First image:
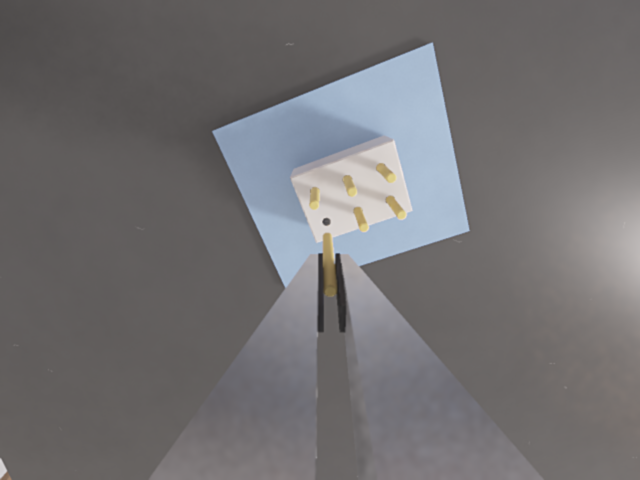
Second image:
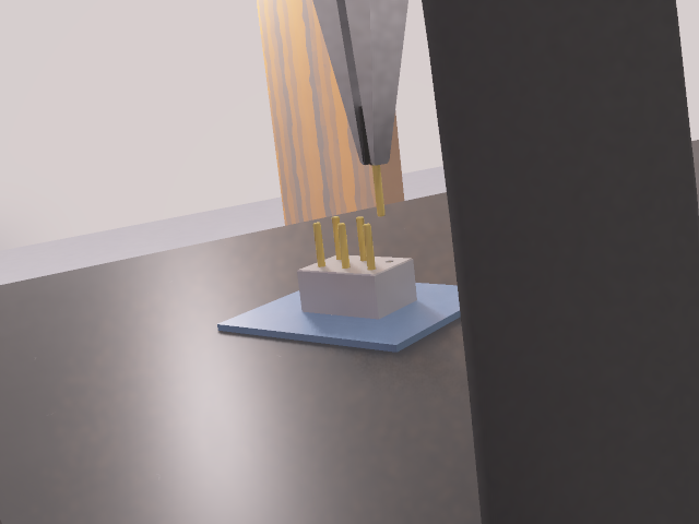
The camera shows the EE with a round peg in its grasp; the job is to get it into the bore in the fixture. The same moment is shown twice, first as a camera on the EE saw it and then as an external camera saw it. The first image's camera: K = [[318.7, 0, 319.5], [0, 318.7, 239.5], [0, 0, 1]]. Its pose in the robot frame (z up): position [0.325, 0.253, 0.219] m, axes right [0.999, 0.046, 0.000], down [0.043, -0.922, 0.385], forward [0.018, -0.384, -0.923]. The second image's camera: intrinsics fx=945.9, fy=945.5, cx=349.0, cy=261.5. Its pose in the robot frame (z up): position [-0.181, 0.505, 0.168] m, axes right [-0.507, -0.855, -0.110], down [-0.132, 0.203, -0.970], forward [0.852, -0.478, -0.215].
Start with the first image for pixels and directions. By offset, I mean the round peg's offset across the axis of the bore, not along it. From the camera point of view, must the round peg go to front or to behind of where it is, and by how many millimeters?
To behind, 2.8 mm
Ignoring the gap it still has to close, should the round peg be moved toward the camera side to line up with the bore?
No
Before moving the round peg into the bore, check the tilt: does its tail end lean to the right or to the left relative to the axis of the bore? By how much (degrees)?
0°
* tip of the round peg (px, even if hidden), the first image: x=327, y=236
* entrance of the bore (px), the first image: x=326, y=221
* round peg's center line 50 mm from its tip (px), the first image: x=330, y=285
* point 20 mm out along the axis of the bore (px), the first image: x=327, y=233
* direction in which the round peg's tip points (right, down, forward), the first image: [0.00, -0.38, 0.92]
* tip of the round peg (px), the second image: x=381, y=216
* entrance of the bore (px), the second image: x=389, y=261
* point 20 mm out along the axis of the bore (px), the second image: x=386, y=231
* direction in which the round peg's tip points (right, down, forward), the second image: [0.11, 0.97, 0.22]
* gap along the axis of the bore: 30.7 mm
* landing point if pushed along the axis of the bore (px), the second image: x=386, y=262
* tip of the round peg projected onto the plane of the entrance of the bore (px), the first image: x=326, y=217
